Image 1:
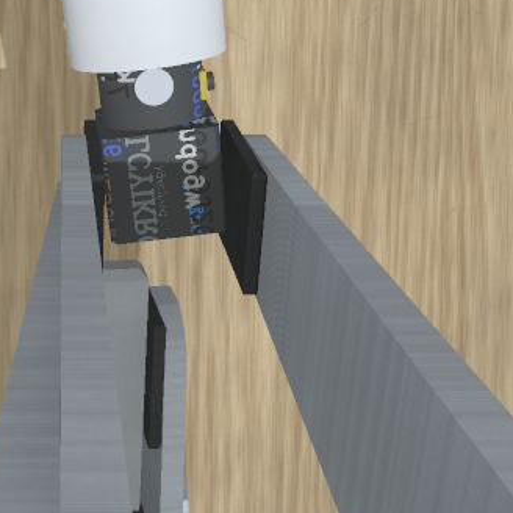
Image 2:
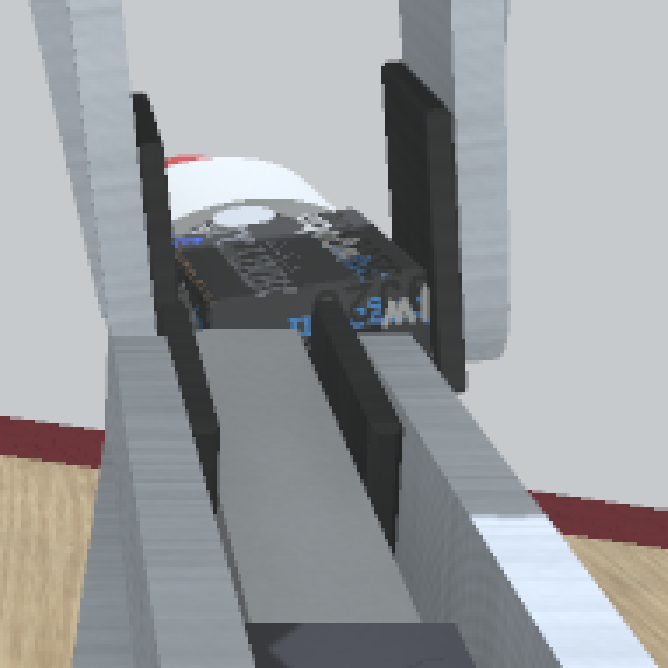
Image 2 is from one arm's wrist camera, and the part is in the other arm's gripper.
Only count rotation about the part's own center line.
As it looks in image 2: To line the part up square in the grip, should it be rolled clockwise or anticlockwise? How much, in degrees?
0°
